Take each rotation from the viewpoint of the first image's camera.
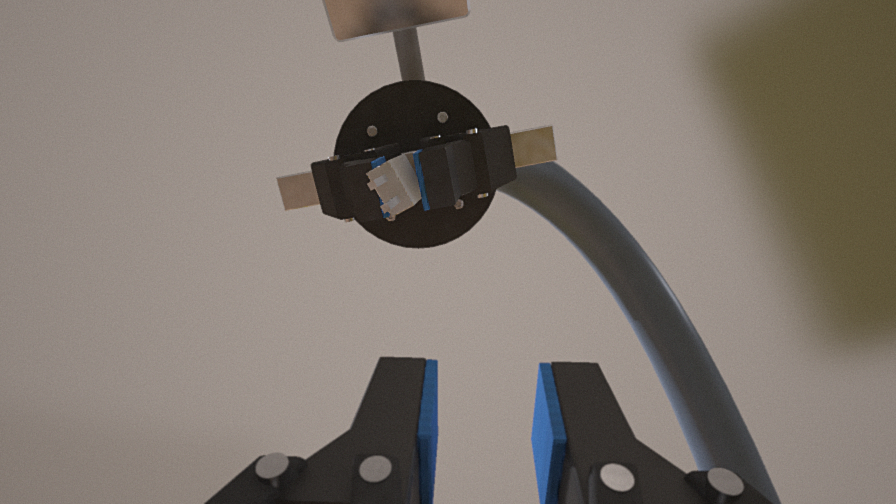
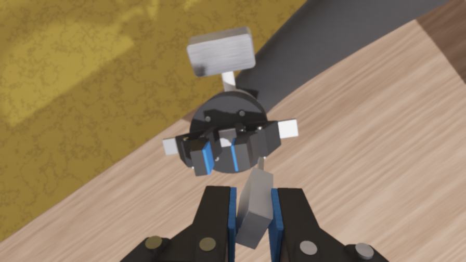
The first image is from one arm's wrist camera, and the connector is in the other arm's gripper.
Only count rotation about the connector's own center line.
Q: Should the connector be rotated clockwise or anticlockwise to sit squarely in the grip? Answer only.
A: Clockwise
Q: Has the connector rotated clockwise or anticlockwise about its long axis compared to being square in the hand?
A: Anticlockwise
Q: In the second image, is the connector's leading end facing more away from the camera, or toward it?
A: Away
